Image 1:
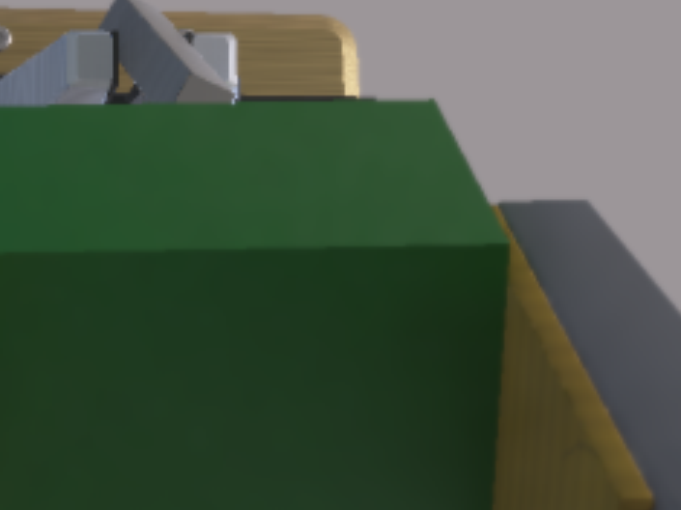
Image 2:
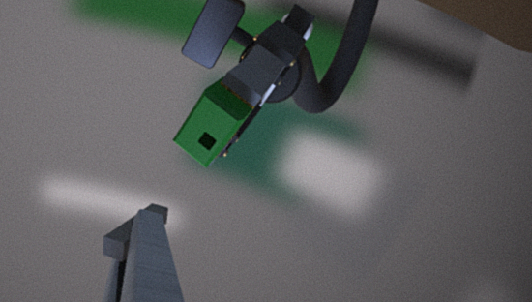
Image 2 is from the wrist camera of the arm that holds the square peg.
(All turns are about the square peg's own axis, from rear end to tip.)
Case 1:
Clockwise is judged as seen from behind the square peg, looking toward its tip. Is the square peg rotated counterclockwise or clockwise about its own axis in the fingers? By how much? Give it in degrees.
counterclockwise, 27.0°

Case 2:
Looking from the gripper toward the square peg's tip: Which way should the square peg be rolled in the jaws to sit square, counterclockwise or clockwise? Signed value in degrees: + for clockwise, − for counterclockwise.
27.0

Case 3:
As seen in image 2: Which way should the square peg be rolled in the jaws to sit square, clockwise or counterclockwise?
clockwise
